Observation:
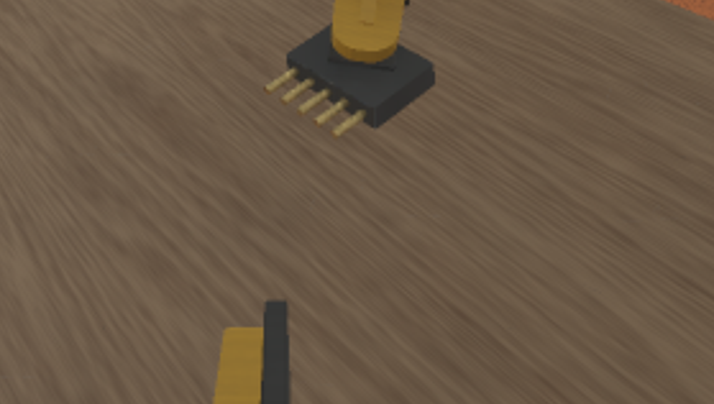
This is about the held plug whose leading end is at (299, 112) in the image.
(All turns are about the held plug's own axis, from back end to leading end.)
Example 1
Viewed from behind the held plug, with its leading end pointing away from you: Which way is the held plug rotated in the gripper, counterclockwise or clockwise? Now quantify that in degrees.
Clockwise, 9°
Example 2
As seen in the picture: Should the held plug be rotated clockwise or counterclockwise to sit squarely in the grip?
Clockwise
